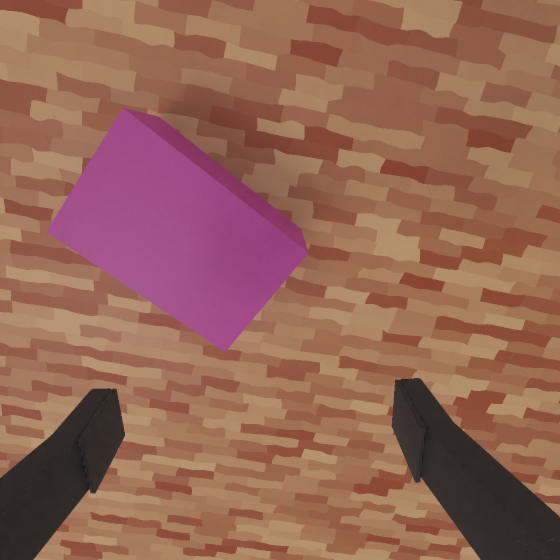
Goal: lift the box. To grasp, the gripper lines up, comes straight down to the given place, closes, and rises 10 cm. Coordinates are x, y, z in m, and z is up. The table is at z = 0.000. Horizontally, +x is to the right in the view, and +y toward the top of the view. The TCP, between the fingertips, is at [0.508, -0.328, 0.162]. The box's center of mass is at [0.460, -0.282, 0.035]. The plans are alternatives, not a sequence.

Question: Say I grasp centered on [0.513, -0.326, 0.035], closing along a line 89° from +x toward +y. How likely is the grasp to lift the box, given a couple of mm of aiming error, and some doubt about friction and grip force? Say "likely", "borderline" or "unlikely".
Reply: unlikely

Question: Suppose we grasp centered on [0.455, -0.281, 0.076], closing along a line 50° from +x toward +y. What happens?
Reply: The fingers miss it, and close on air.

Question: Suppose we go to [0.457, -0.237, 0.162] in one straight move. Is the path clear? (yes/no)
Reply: yes

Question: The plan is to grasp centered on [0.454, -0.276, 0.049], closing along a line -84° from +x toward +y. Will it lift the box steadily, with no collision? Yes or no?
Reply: No

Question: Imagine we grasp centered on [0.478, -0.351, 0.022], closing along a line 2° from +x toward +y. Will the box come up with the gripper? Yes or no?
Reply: No

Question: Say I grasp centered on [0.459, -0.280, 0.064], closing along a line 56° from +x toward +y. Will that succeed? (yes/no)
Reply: yes
